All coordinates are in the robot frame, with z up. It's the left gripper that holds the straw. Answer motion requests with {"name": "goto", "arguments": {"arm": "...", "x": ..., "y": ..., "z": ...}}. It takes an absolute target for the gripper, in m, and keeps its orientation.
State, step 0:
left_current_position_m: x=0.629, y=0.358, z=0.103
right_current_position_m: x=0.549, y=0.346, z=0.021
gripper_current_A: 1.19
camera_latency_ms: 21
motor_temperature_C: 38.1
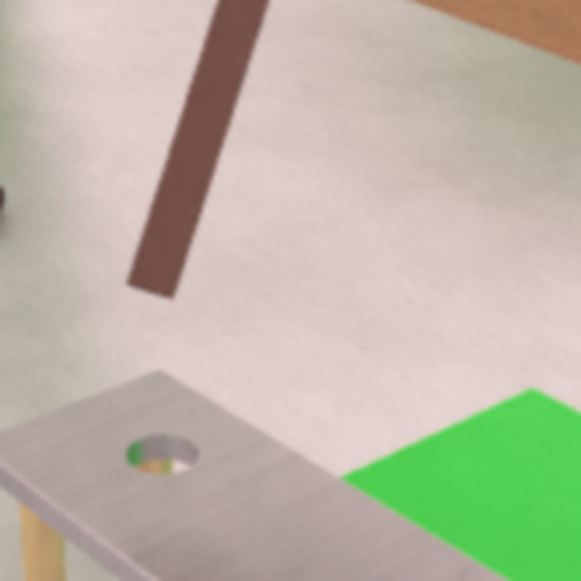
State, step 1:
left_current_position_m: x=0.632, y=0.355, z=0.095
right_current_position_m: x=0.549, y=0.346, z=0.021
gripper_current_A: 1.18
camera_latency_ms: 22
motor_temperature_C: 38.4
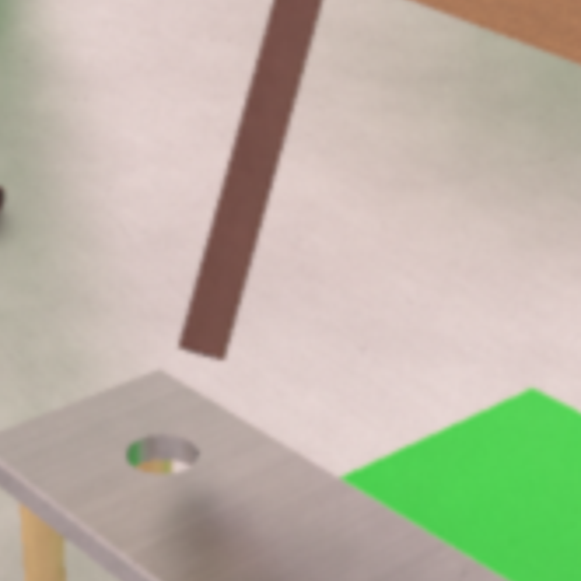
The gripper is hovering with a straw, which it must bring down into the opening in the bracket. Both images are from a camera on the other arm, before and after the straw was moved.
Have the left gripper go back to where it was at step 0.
{"name": "goto", "arguments": {"arm": "left", "x": 0.629, "y": 0.358, "z": 0.103}}
